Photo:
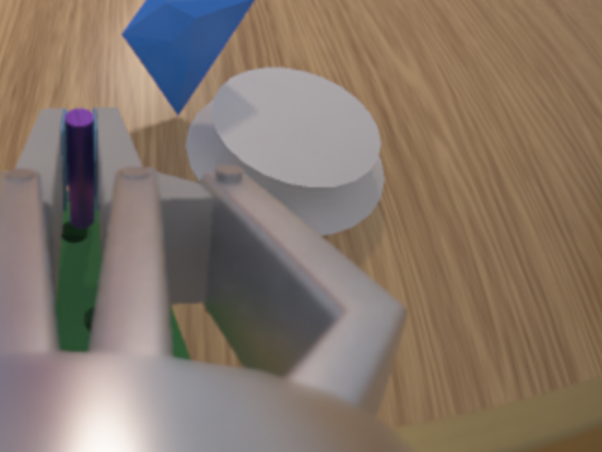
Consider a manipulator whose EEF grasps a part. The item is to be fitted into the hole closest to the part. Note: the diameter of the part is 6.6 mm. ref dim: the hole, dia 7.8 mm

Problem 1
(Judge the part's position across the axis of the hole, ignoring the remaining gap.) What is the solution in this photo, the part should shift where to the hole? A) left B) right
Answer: A
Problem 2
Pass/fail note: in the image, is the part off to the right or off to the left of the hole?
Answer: Off to the right
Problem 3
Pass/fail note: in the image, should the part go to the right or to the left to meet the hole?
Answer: To the left
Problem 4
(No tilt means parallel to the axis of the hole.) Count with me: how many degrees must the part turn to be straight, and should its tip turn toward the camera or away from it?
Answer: 3 degrees, away from the camera.
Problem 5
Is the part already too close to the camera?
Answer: No
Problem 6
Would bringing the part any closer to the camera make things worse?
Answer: No
